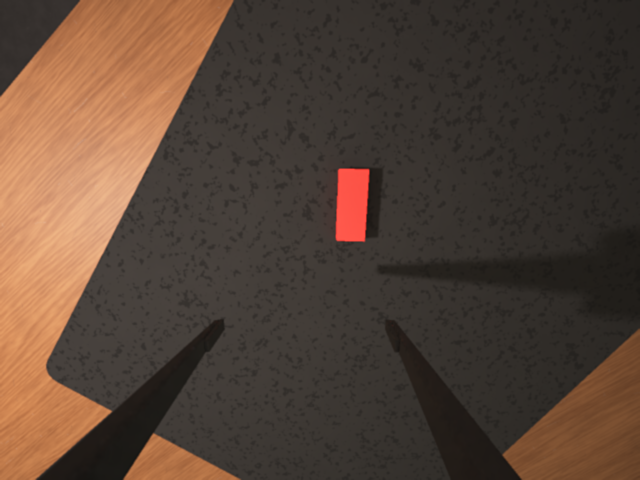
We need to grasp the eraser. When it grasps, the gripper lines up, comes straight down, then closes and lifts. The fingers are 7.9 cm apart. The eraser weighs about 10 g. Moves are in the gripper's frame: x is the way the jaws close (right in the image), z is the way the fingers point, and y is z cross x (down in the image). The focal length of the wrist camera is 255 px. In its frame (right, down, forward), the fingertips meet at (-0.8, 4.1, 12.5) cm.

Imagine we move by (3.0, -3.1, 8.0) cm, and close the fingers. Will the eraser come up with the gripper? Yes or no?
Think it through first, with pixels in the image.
Open fingertips: (299, 232) and (401, 231)
Their height above the table: 0.7 cm
Way in: clear.
The fingers overlap it by 0.4 cm from their tips.
Width at the pads: 2.0 cm
Once gripped, the pads press on it head-on.
Weight: about 10 g
Center of mass: (351, 205), 2.0 cm horizontally from the middle of where it's gripped
The pads can hold that.
Answer: Yes

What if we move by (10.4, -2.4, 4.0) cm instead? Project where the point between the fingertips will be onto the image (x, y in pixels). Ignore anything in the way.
(476, 254)

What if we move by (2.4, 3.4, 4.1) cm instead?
(346, 336)
